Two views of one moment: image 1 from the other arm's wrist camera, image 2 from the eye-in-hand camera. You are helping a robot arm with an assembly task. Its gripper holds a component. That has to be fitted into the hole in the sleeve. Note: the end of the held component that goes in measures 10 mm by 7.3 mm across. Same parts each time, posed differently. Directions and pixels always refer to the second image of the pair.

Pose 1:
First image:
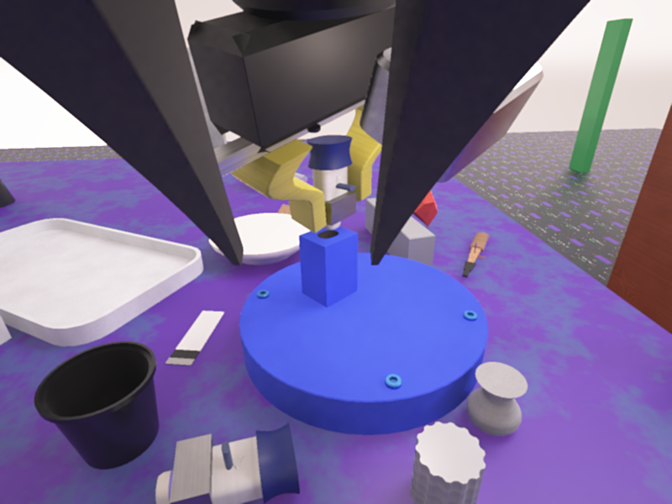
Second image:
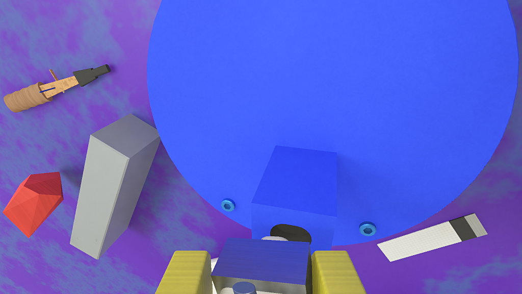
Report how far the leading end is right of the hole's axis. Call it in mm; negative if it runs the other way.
-3
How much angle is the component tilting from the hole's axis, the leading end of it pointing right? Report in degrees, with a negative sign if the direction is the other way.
-0.5
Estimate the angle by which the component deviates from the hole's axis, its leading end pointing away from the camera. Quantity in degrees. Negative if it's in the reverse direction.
0.6
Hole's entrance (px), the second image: [290, 237]
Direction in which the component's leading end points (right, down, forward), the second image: [0.23, -0.45, 0.86]
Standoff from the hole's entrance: 3 mm

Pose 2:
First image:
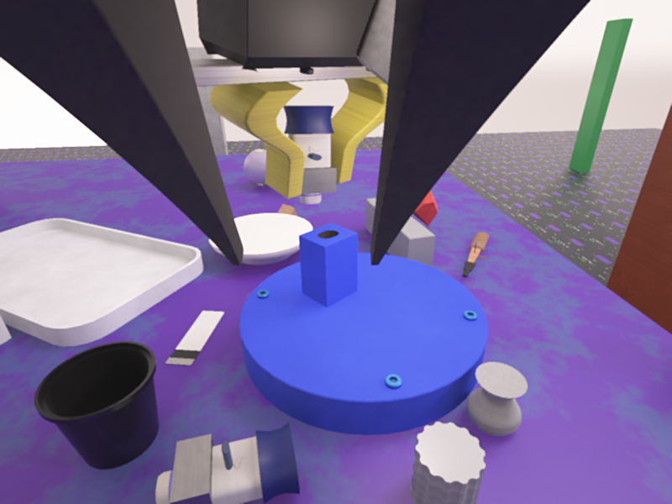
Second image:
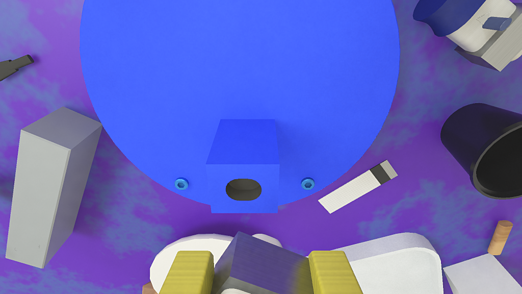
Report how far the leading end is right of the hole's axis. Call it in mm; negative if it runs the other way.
7
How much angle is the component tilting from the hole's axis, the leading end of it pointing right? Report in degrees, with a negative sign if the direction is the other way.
5.0
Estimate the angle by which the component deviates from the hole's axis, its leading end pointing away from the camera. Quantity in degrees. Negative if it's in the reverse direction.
-4.4
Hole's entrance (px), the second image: [243, 190]
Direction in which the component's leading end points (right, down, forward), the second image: [0.09, -0.55, 0.83]
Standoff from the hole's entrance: 17 mm

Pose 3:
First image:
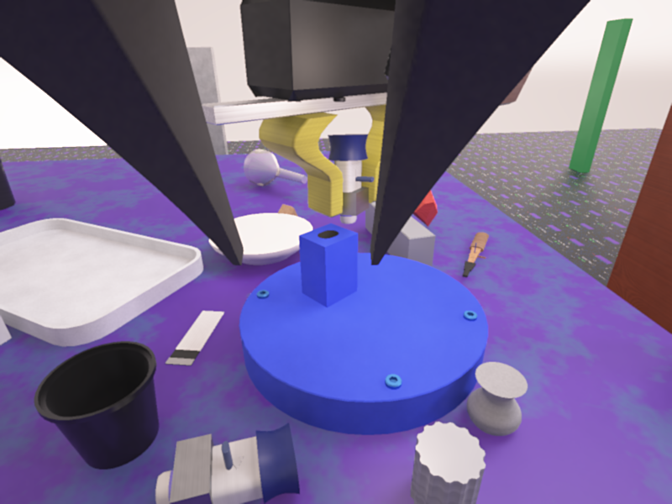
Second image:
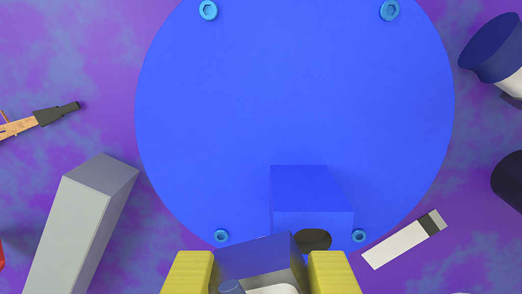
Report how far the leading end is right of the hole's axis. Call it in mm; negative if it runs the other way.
-13
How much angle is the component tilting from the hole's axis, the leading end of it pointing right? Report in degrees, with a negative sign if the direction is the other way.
6.5
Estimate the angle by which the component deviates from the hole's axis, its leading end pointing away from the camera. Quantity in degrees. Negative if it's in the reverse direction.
-4.8
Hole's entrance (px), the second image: [311, 241]
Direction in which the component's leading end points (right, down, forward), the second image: [0.10, -0.41, 0.91]
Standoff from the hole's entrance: 3 mm

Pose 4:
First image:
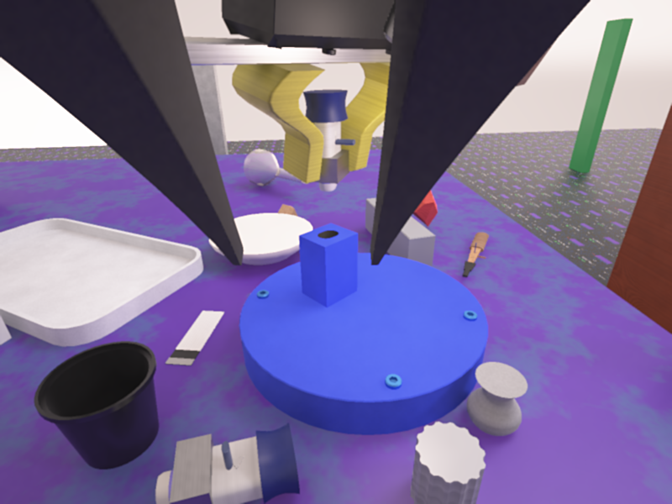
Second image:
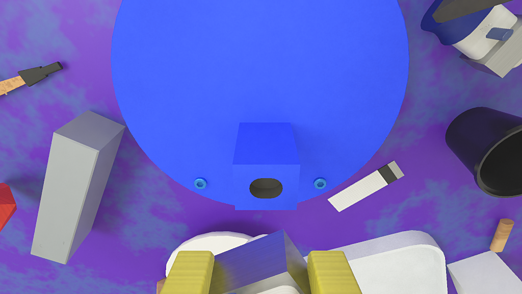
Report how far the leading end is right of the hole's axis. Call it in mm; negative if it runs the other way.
-2
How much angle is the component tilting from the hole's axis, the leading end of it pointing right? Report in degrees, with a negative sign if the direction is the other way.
0.0
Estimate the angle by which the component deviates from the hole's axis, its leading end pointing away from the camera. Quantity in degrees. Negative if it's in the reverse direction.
0.0
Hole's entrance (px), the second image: [266, 188]
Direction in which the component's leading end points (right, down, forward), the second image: [0.00, -0.49, 0.87]
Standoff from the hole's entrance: 22 mm
